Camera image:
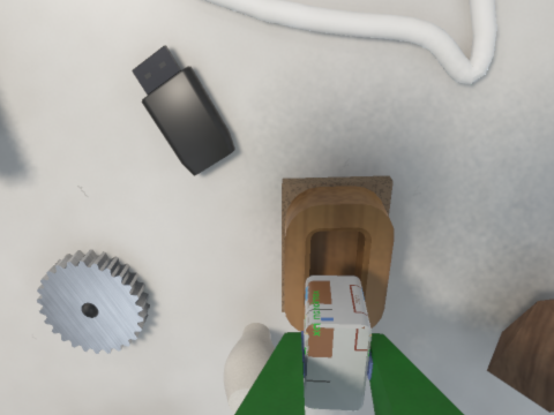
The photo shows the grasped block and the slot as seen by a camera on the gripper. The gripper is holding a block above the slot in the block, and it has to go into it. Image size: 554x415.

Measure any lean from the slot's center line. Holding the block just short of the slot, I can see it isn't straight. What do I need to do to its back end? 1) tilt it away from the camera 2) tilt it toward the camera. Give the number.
1

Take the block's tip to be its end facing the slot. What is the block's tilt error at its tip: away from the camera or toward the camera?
The tip is off by 2° away from the camera.

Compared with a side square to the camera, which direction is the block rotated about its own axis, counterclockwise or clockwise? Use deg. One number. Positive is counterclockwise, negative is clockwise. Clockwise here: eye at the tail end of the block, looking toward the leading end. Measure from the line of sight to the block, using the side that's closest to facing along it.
-7

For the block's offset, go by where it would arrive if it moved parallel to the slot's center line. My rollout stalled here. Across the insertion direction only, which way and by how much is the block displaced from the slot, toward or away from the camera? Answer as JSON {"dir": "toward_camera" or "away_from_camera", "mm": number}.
{"dir": "away_from_camera", "mm": 7.0}

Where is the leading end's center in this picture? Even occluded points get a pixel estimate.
(330, 314)

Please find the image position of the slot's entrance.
(335, 273)

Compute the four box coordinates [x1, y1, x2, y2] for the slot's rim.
[308, 232, 366, 311]

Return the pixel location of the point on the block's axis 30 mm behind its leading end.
(335, 367)

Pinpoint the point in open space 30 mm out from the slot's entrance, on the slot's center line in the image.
(343, 319)

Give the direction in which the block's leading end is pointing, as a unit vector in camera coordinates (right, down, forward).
[0.14, -0.51, 0.85]

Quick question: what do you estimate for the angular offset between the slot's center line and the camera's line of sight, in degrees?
28°

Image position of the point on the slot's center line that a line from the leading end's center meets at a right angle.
(339, 295)

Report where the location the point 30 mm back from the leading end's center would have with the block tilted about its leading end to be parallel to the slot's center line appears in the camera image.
(338, 371)

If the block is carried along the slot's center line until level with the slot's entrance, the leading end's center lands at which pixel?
(327, 292)

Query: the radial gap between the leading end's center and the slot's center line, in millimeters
8.0 mm
